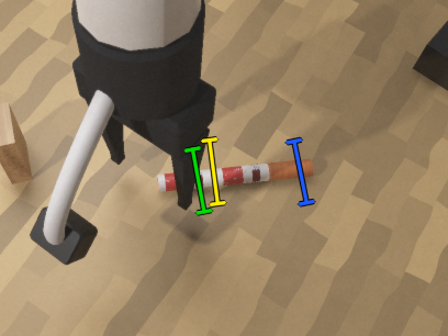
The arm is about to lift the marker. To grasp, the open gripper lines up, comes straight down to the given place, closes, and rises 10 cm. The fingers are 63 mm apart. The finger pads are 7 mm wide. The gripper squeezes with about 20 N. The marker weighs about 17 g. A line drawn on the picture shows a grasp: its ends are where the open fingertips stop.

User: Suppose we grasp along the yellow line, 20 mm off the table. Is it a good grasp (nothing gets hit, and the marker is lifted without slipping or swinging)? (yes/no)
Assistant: no
